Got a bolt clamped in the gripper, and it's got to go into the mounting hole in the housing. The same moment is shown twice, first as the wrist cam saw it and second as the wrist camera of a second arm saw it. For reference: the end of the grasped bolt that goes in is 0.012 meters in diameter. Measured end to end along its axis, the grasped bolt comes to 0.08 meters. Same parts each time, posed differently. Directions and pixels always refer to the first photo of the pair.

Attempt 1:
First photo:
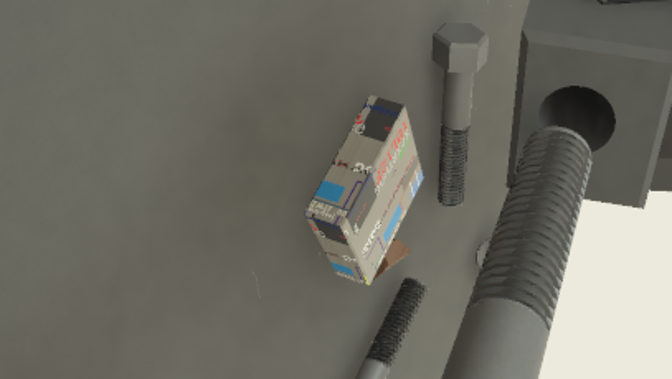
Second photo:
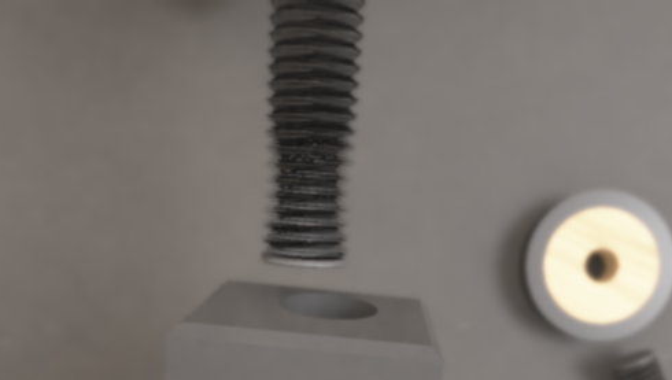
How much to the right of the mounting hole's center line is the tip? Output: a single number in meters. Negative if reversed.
-0.0021

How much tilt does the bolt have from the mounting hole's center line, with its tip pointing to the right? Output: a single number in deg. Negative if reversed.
4.1

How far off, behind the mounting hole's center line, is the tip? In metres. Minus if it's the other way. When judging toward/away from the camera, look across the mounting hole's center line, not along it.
0.0038

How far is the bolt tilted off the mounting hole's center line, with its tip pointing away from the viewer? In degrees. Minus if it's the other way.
-1.5

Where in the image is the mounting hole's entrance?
(576, 121)

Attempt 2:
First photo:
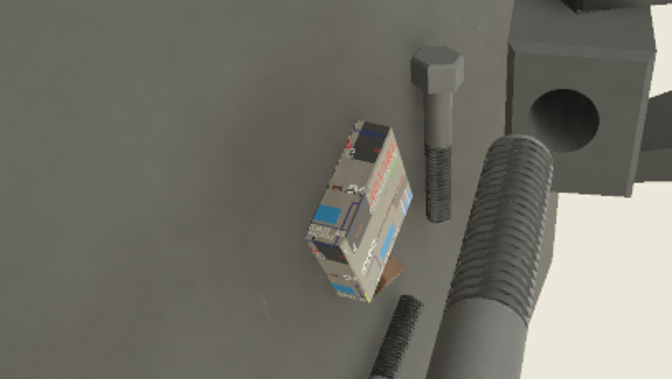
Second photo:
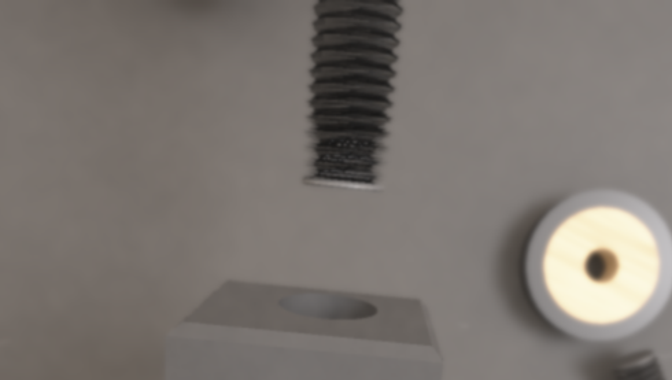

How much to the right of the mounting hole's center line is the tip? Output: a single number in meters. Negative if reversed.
-0.0072

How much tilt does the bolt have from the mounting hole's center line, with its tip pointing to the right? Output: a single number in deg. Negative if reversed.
3.3

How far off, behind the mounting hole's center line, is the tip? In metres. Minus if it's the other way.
-0.0003

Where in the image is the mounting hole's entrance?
(563, 121)

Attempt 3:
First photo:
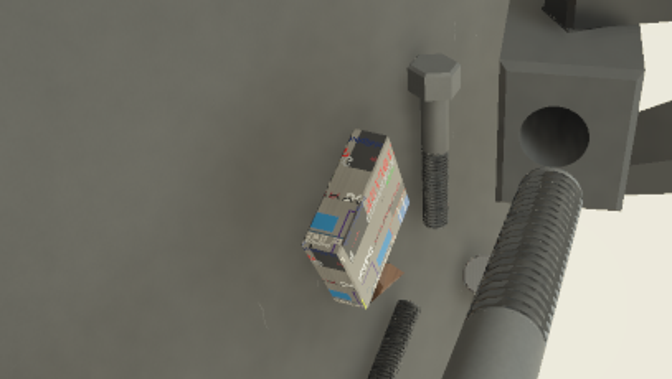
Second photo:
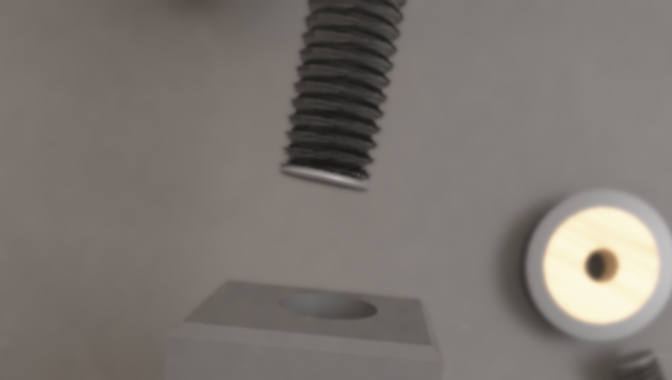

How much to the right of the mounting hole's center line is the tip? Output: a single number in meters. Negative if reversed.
-0.0001

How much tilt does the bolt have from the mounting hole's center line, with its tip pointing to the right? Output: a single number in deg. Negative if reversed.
7.6

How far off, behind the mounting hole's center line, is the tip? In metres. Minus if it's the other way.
0.0019

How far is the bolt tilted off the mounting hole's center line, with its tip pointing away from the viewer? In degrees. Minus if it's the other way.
6.0

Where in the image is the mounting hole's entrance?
(554, 137)

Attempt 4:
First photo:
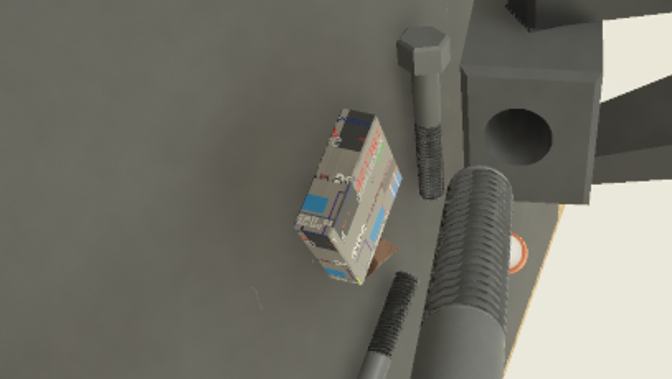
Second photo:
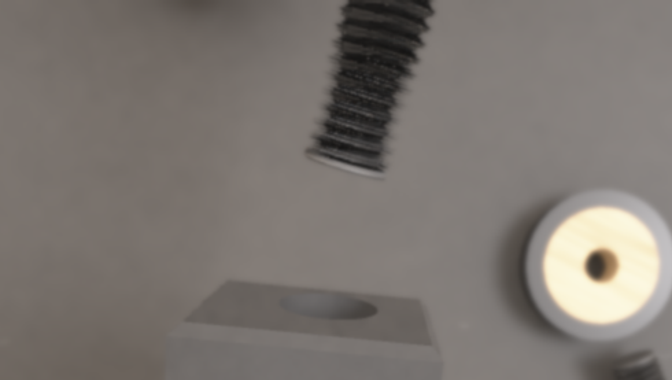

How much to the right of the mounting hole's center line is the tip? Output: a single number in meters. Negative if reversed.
-0.0056

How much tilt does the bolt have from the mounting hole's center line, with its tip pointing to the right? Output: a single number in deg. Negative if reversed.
-1.1

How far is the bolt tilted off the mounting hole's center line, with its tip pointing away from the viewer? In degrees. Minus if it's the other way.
10.7

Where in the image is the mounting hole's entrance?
(518, 138)

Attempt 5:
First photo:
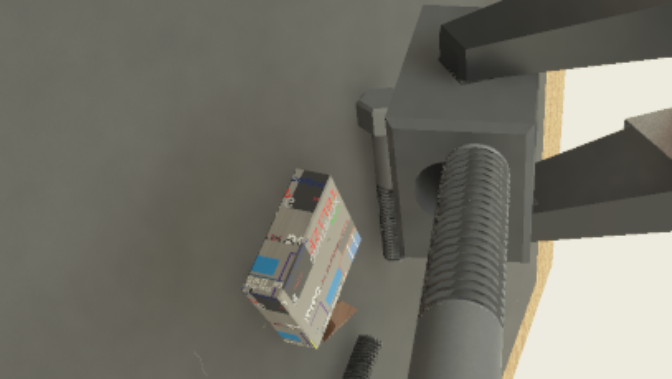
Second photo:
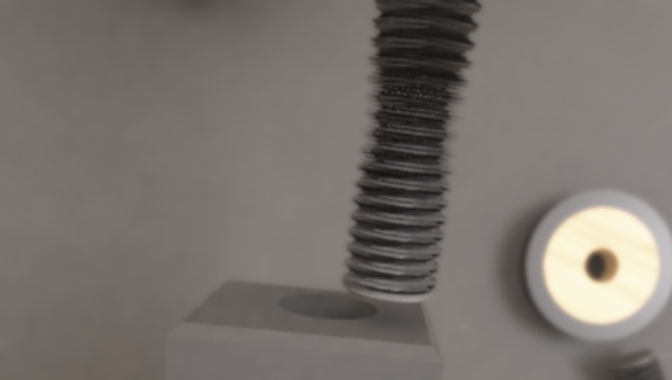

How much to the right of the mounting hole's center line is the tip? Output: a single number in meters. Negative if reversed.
0.0039

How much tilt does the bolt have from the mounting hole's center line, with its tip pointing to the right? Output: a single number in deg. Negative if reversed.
-1.5

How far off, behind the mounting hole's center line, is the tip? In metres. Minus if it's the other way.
-0.0082

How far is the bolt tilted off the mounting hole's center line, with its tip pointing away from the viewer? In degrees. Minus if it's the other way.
1.9

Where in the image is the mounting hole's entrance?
(449, 192)
